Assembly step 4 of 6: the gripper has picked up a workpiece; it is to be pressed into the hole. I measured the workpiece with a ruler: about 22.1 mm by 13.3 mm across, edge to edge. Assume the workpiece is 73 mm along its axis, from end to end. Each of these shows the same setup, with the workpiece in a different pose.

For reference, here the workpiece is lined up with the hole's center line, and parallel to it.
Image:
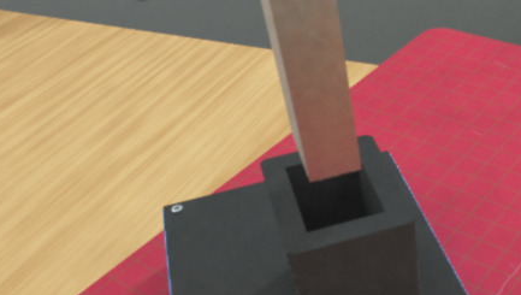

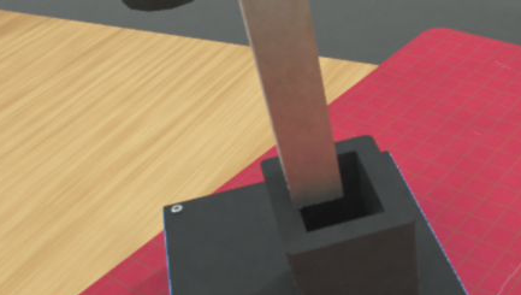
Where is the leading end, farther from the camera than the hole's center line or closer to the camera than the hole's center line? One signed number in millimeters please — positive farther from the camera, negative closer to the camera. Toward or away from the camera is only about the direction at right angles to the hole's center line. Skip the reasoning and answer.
3.5
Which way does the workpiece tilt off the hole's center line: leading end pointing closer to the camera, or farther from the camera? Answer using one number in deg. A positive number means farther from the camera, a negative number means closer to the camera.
0
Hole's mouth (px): (332, 188)

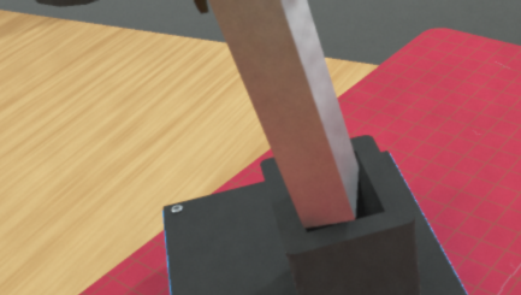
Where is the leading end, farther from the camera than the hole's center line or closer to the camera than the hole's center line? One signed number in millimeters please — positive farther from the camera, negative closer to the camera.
-7.2
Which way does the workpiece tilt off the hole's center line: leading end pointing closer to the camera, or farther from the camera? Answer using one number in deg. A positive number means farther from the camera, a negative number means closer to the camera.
-2
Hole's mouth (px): (332, 188)

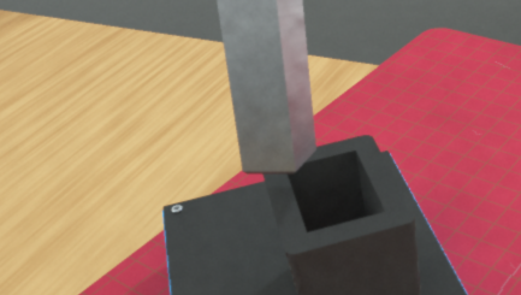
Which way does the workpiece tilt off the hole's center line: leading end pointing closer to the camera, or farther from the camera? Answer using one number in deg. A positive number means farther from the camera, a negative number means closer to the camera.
-20
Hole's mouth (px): (332, 188)

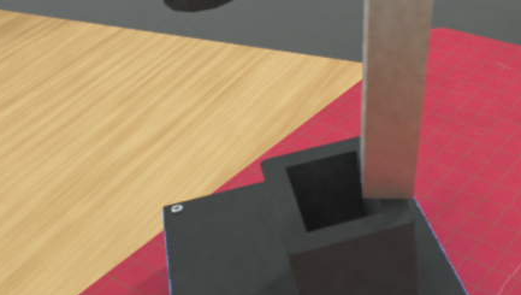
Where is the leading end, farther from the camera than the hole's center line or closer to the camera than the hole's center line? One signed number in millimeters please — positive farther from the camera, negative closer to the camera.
0.2
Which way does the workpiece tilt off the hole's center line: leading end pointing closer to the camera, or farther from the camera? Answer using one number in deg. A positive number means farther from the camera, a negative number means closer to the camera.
-2
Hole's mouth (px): (332, 188)

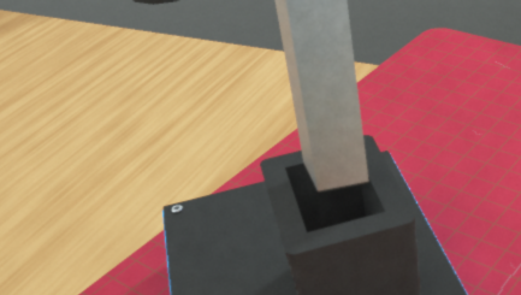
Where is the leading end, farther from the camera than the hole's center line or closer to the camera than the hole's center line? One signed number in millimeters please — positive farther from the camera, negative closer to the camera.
0.2
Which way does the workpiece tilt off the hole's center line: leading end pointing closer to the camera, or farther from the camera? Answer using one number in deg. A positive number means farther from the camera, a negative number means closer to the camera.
-14
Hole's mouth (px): (332, 188)

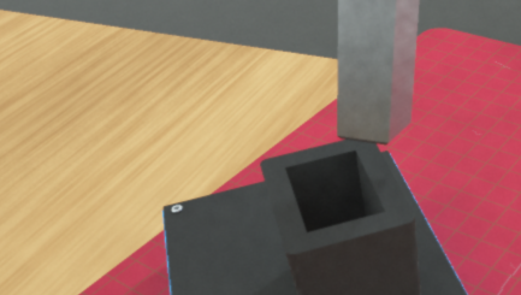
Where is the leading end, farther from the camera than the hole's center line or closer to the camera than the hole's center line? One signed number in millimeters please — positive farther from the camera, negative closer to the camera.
0.8
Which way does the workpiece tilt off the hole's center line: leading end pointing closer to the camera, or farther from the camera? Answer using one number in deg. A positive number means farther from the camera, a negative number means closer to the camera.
-18
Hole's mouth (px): (332, 188)

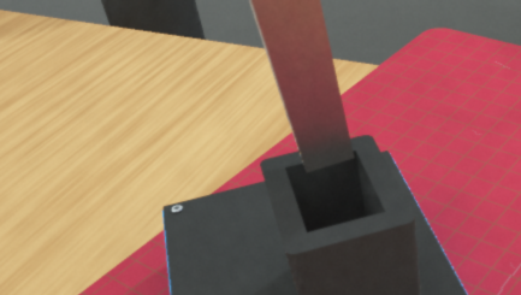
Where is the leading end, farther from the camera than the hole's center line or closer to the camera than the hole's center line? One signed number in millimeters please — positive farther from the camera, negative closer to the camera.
10.6
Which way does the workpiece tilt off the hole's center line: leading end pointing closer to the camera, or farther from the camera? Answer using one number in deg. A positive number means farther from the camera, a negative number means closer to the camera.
11
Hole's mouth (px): (332, 188)
